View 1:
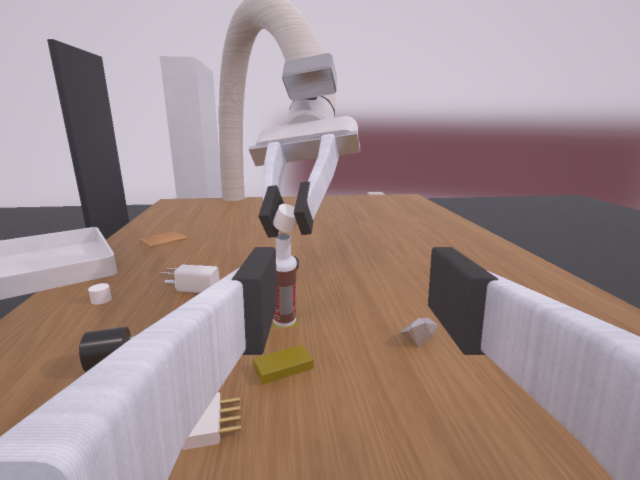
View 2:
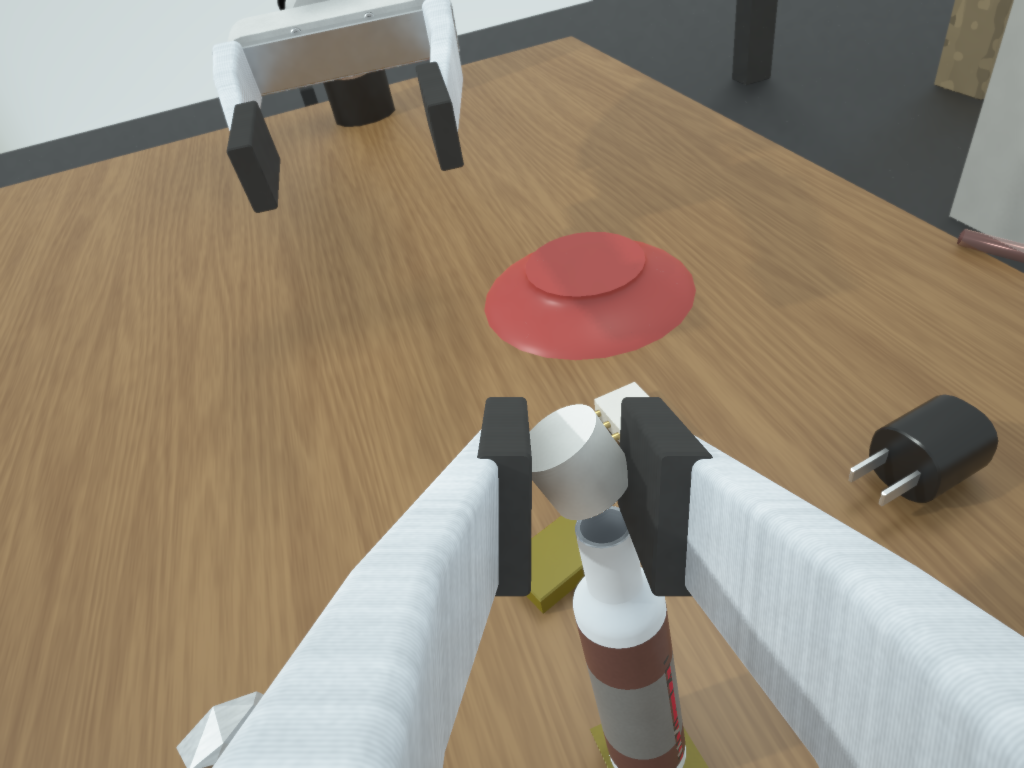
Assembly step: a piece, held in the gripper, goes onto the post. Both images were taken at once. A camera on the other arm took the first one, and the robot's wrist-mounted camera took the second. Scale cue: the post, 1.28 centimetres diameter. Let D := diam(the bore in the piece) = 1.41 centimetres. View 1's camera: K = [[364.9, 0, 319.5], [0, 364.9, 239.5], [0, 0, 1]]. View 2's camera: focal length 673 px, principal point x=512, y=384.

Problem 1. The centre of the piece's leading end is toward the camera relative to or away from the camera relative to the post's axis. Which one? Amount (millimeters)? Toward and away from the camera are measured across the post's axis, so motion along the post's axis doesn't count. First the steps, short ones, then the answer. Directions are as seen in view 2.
View 2: leading end at x=593, y=486, post at x=603, y=525
View 1: leading end at x=283, y=225, post at x=283, y=236
Let g be the gap along the axis, d the offset away from view 2's camera, and s the offset to the right in view 2
s ≈ -0.5 mm
In view 2 it looks 8.3 mm out along the axis: 0.72 g + 0.7 d = 8.3
In view 1 it looks 8.9 mm out along the axis: 0.88 g - 0.45 d + 0.11 s = 8.9
Solving: g = 10.6 mm, d = 0.9 mm
Answer: away, 0.9 mm
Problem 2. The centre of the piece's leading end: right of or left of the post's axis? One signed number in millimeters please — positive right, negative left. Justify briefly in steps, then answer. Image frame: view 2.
Leading end at x=593, y=486, post at x=603, y=525
Gap along the axis ≈ 10.7 mm
Pushed straight on, it lands at x=600, y=522
Its miss has a component of 2.2 px left
Scale that way ≈ 4.6 px/mm
Offset = 2.2 / 4.6 = 0.5 mm
Answer: -0.5
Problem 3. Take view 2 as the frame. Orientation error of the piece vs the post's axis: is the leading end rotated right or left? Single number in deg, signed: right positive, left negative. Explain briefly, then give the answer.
Leading end at x=593, y=486
10 mm back along its center line: x=569, y=454
If it were straight, that would be at x=586, y=449
The difference has a component of 18.1 px left
At about 4.92 px/mm, that's 18.1 / 4.92 = 3.7 mm
Its rear end leans asin(3.7 / 10) = 22° that way, so its leading end points right
Answer: 22
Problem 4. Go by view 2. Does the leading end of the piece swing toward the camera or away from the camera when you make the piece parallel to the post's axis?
away
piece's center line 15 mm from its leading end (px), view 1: x=289, y=210
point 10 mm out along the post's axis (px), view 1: x=283, y=225
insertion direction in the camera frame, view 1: [-0.04, 0.88, 0.47]
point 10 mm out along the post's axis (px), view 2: x=597, y=491
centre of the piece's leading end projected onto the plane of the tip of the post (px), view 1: x=283, y=237
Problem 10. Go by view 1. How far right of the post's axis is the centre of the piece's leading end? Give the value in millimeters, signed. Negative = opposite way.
0.2
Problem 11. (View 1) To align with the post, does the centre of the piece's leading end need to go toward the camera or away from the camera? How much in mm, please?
away, 1.1 mm
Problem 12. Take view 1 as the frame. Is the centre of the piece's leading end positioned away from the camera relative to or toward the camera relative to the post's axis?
toward
